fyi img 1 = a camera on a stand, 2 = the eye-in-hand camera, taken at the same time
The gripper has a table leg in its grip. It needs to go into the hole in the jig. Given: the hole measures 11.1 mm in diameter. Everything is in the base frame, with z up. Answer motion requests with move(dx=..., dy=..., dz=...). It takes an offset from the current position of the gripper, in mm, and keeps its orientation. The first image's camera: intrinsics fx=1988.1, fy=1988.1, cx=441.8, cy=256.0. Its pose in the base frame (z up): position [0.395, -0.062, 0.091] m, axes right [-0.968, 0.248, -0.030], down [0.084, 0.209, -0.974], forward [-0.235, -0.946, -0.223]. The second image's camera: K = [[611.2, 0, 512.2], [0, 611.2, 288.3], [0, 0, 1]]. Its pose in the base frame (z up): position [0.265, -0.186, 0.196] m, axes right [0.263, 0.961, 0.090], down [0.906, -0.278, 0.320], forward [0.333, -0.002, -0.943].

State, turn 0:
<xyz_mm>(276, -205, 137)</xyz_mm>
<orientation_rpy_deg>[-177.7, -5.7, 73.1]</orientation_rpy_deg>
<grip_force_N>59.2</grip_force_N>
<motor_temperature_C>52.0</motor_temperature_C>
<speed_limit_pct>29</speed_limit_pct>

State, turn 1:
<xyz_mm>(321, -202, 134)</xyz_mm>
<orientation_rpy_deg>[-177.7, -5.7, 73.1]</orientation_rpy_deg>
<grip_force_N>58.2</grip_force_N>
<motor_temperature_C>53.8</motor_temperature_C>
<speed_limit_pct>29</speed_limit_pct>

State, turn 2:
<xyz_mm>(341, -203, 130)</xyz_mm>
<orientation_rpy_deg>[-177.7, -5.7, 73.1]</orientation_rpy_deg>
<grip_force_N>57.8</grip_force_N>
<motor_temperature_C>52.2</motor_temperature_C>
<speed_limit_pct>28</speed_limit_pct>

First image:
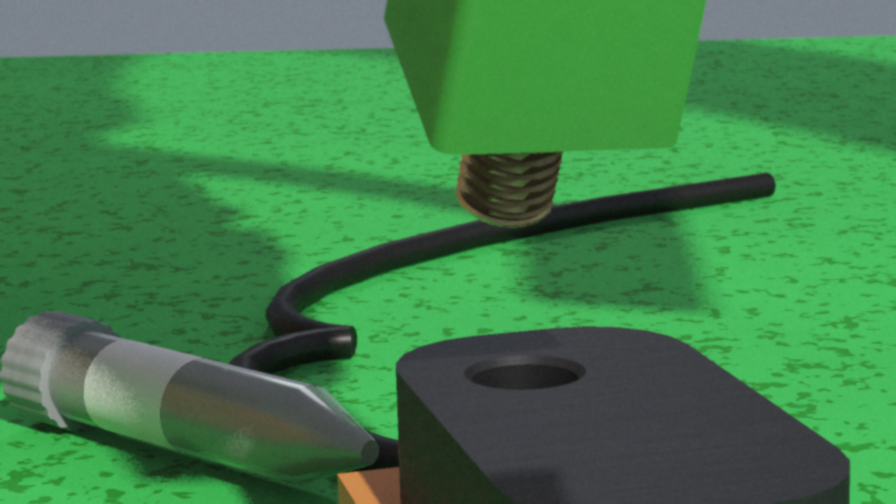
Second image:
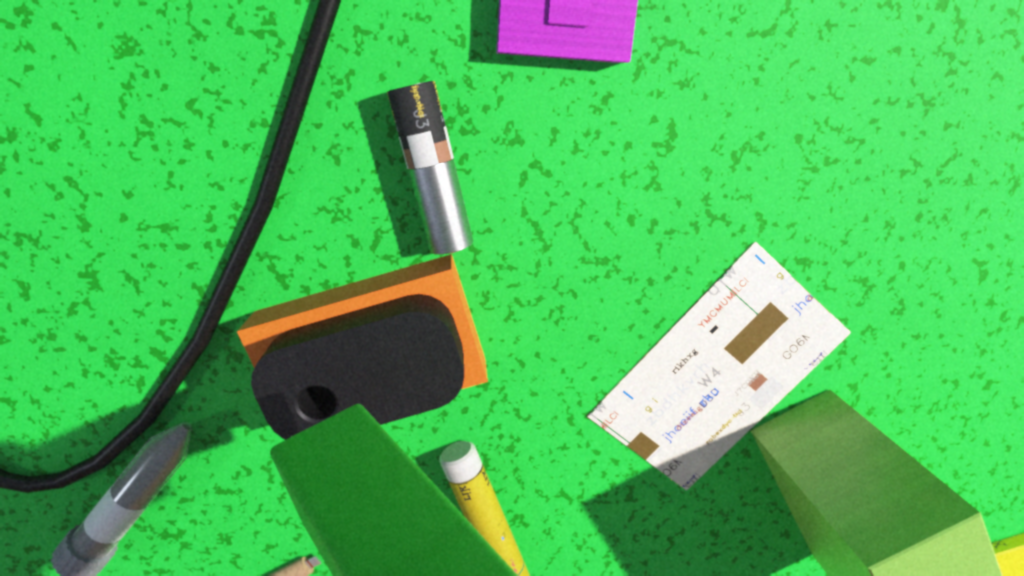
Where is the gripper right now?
(341, -203, 130)

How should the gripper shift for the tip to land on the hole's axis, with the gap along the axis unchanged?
move(dx=-3, dy=-4, dz=0)

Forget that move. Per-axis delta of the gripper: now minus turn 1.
(20, -1, -4)
